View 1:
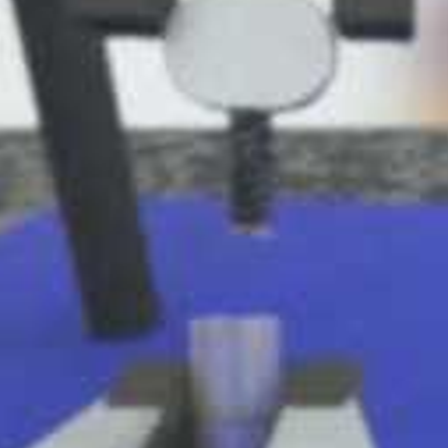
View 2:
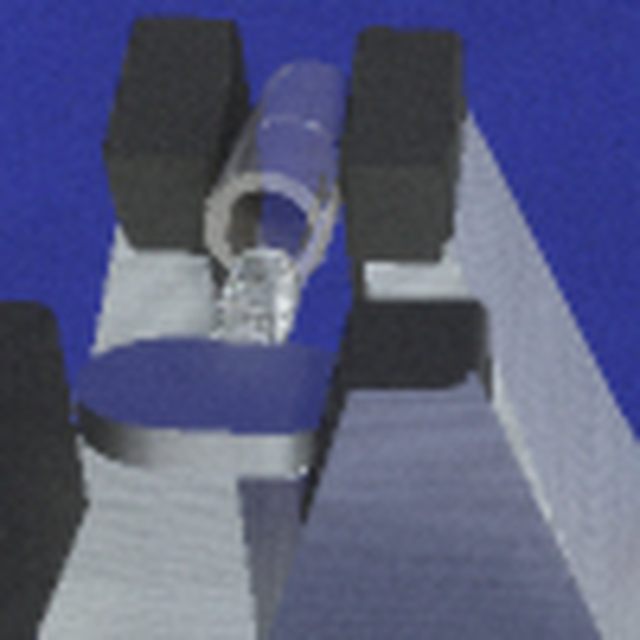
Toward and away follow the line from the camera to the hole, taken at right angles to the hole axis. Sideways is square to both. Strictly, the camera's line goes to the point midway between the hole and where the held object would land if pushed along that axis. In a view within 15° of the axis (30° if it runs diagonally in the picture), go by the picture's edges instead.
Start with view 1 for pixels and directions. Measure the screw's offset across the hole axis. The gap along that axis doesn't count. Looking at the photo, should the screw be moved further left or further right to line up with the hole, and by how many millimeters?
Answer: Further left, 1.5 mm

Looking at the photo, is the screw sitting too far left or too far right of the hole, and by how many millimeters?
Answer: Too far right, 1.5 mm

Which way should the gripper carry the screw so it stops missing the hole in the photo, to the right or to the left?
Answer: It should carry it to the left.
